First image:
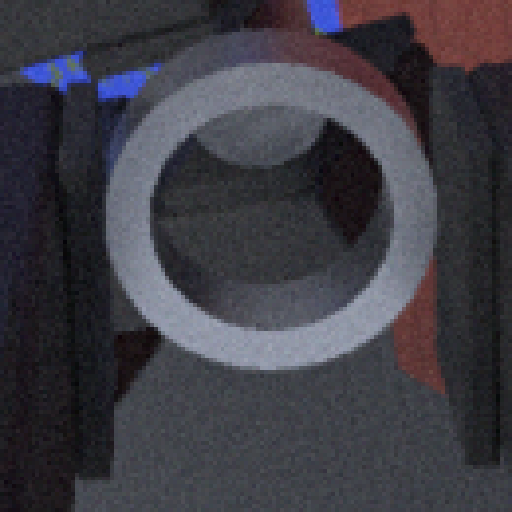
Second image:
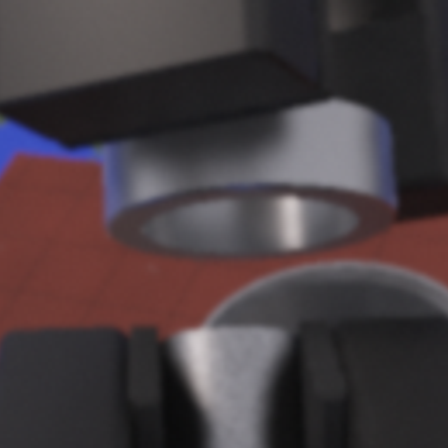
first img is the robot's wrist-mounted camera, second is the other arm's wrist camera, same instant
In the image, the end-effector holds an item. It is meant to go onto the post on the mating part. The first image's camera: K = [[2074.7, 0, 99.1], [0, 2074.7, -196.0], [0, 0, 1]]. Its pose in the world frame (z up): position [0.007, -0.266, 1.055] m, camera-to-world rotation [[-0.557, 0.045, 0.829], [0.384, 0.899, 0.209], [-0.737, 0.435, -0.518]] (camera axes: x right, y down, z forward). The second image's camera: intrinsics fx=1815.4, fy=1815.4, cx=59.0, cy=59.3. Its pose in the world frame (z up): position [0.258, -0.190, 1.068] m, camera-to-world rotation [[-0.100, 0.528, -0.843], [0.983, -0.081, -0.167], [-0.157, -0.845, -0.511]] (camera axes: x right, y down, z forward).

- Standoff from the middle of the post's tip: 10 mm
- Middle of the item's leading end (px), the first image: x=265, y=176
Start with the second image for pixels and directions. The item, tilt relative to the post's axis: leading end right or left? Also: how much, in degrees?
0°
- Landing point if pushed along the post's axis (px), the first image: x=258, y=129
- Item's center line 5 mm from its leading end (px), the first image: x=269, y=204
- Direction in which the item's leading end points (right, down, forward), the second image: [0.02, 0.94, -0.34]
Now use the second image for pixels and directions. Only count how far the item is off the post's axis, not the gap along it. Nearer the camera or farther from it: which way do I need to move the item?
Farther from it.
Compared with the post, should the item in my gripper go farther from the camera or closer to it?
It should go farther from the camera.
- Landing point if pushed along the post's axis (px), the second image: x=256, y=338
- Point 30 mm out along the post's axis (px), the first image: x=279, y=267
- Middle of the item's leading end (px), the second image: x=250, y=226
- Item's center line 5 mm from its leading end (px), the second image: x=247, y=170
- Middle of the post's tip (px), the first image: x=257, y=101
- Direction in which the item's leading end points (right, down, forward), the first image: [0.02, -0.24, 0.97]
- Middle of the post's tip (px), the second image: x=229, y=341
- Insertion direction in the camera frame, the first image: [0.02, -0.24, 0.97]
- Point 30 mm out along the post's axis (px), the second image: x=212, y=7
